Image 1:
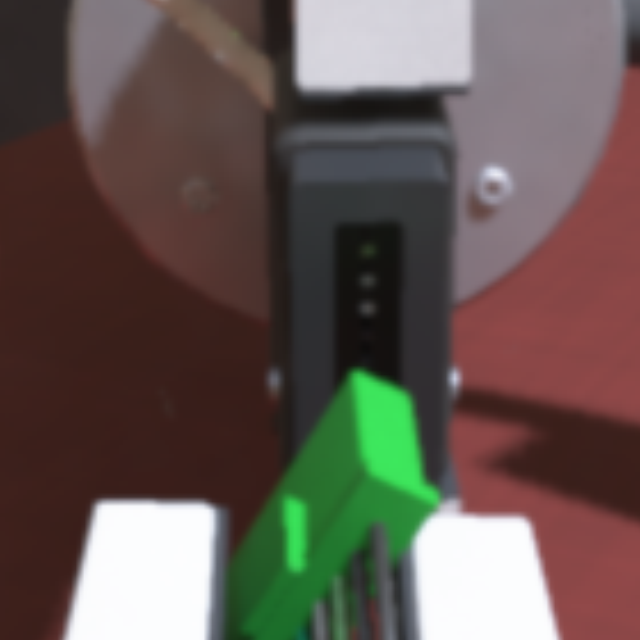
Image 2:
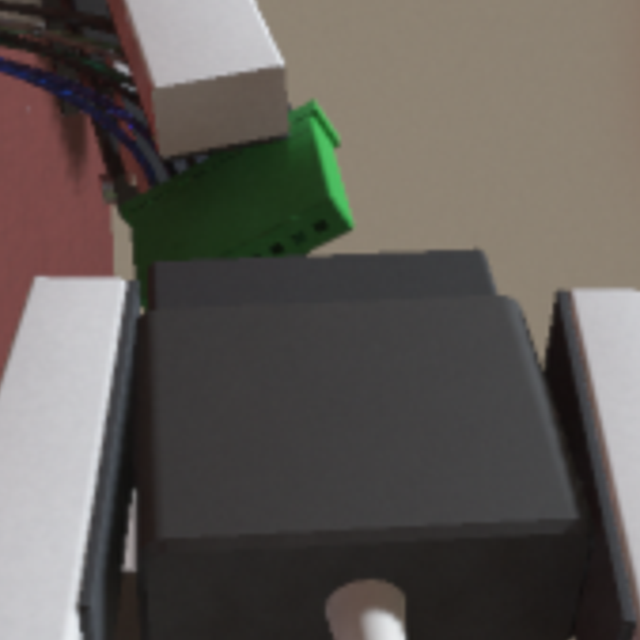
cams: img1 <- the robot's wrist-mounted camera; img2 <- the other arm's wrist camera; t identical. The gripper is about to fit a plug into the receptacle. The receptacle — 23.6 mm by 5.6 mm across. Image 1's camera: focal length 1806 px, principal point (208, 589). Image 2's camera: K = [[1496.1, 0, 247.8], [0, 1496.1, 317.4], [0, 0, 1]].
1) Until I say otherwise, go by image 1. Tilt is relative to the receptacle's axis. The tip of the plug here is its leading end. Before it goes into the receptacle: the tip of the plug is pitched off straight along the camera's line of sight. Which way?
Toward the lens

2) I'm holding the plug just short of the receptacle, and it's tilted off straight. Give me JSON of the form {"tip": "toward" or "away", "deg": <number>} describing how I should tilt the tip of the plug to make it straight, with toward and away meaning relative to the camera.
{"tip": "away", "deg": 2.3}

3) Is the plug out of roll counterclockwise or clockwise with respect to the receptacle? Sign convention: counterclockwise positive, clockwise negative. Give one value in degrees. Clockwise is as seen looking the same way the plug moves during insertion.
-30.3

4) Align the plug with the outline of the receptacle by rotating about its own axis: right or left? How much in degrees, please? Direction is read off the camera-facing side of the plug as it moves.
30.3° left

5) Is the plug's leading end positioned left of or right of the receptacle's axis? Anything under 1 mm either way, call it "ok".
left

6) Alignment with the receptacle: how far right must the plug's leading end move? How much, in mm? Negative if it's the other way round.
5.6

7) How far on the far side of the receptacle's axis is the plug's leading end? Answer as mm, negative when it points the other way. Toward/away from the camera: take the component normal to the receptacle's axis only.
5.3

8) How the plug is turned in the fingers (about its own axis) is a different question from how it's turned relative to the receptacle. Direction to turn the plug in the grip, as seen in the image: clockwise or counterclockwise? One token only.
counterclockwise

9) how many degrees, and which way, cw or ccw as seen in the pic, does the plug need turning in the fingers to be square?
26.1° ccw
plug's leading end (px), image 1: (306, 497)
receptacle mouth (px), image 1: (368, 357)
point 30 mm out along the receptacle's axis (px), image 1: (386, 539)
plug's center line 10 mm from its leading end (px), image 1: (310, 567)
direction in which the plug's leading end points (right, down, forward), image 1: [0.02, -0.56, 0.83]
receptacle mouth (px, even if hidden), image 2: (315, 309)
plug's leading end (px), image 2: (244, 266)
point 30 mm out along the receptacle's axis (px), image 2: (286, 131)
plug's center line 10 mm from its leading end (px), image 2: (234, 207)
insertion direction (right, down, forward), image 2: [0.07, 0.64, -0.77]
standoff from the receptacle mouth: 13.6 mm
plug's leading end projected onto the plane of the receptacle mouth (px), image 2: (254, 355)
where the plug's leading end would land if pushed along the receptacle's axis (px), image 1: (304, 420)

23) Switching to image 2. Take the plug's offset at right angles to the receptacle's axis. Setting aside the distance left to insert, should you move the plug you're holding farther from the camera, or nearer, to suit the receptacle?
Nearer

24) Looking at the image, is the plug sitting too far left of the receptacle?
Yes

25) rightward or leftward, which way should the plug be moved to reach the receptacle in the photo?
rightward
